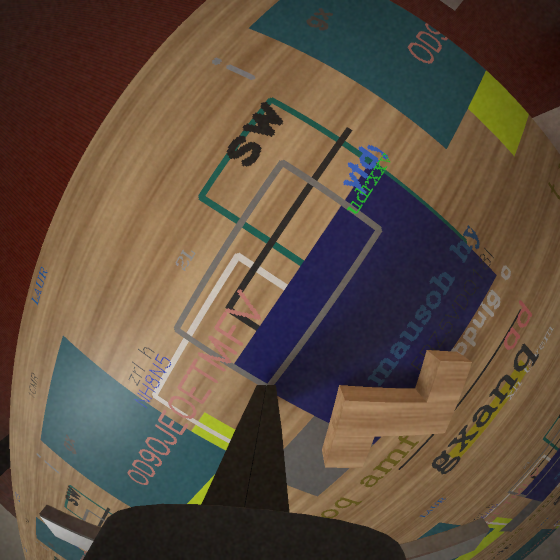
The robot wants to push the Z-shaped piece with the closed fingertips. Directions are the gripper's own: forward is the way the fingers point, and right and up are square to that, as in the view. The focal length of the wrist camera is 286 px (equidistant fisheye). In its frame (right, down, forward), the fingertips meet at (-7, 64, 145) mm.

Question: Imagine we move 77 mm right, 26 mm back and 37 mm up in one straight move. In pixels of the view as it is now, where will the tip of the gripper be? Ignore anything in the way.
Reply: (432, 343)

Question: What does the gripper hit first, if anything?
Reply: Nothing
